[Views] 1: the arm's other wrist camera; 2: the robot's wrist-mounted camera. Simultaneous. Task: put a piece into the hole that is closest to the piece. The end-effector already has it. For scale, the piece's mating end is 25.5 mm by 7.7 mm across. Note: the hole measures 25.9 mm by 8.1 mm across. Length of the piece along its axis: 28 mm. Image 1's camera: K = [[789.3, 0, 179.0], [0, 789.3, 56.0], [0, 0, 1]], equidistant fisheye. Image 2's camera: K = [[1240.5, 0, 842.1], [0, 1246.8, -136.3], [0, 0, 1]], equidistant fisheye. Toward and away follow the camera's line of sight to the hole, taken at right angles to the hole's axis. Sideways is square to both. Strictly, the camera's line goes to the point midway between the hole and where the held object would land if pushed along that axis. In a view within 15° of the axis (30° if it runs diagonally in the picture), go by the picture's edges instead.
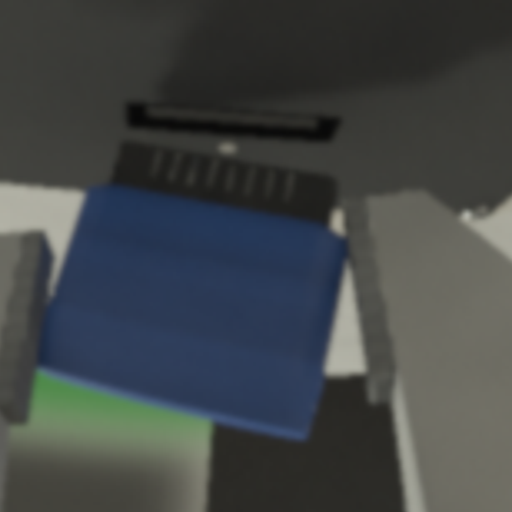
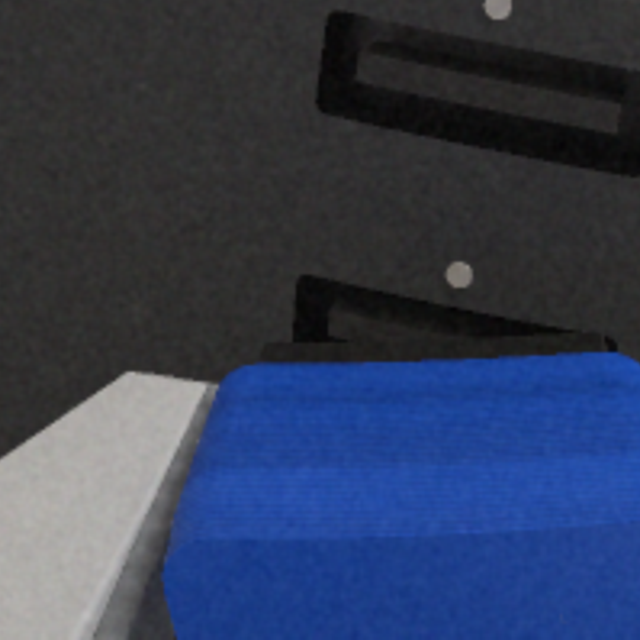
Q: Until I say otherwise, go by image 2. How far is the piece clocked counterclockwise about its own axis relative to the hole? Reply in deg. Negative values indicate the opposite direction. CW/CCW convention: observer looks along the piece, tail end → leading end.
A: 11
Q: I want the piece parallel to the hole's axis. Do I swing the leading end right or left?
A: Right
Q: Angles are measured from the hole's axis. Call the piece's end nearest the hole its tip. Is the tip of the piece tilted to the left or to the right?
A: The tip is tilted to the left.
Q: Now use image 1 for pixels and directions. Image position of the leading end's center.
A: [229, 170]
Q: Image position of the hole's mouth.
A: [232, 123]
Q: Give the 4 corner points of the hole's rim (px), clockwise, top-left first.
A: [123, 100], [345, 116], [331, 143], [126, 128]
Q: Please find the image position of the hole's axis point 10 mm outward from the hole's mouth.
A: [228, 202]
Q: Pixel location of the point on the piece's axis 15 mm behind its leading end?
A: [197, 291]
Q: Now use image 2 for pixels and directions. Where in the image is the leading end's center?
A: [435, 385]
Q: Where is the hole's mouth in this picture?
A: [450, 354]
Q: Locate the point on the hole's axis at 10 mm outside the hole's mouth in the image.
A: [425, 407]
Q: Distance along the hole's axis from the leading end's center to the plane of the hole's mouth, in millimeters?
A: 6 mm
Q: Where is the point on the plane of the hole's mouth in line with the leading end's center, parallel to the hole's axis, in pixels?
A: [450, 353]
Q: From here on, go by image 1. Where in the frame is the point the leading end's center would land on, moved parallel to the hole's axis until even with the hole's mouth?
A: [232, 123]
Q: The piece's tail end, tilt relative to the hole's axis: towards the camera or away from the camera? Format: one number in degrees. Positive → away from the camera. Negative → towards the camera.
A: -1
